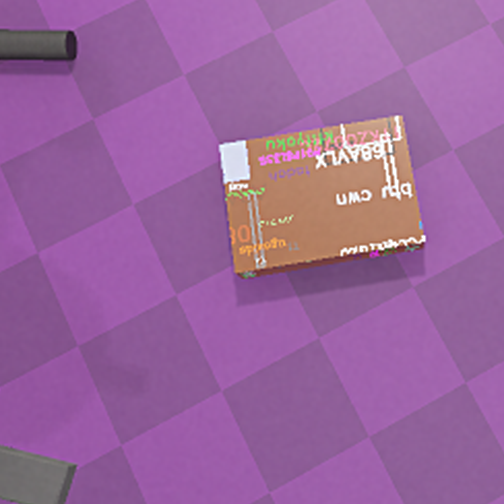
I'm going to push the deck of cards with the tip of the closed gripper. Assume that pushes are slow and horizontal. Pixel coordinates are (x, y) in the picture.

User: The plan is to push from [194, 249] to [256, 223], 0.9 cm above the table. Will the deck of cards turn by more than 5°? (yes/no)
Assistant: no
